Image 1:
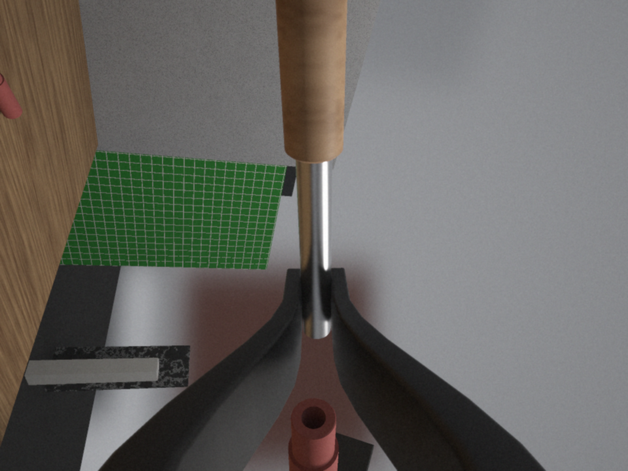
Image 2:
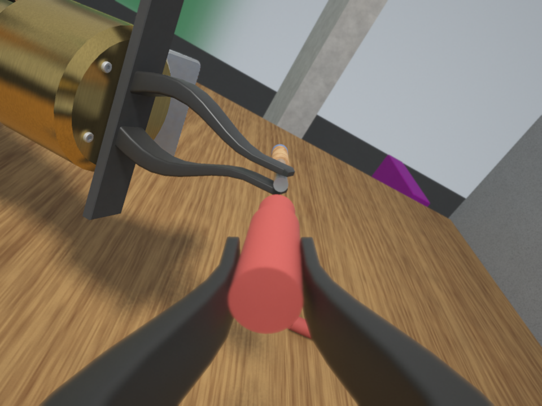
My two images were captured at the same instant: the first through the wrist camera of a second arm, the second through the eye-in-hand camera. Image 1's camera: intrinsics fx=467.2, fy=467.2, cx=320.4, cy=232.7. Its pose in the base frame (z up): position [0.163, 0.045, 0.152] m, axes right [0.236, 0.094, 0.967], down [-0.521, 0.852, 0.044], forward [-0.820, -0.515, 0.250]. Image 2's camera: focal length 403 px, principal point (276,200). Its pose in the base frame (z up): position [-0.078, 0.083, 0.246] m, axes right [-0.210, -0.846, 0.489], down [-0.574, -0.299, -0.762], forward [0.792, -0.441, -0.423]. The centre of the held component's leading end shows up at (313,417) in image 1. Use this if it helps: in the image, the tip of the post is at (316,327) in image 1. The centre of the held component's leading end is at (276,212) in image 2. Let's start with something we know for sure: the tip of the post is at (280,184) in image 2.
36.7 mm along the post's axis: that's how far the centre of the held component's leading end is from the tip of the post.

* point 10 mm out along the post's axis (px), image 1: (317,354)
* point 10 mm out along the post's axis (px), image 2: (280,190)
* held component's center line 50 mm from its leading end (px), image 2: (268,281)
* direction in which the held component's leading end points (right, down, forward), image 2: [0.04, -0.28, 0.96]
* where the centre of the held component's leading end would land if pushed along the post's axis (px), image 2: (276,186)
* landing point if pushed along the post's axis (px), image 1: (311,332)

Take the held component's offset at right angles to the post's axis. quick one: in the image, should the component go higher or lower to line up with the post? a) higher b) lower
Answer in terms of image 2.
a

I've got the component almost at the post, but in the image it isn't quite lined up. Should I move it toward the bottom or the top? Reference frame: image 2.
top

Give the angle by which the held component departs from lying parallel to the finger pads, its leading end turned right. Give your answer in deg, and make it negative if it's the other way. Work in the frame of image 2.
3

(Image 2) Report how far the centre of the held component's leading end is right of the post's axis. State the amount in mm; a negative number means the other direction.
-1.7

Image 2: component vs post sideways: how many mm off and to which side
1.7 mm, left

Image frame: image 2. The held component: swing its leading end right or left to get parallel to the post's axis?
left

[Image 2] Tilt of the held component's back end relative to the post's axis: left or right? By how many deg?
left, 2°

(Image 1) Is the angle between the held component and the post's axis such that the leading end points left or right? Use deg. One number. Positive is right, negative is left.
1

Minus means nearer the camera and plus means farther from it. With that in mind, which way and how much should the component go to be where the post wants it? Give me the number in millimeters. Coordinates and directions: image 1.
+1.3 mm

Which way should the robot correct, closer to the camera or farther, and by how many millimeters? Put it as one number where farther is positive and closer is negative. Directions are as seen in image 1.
+1.3 mm
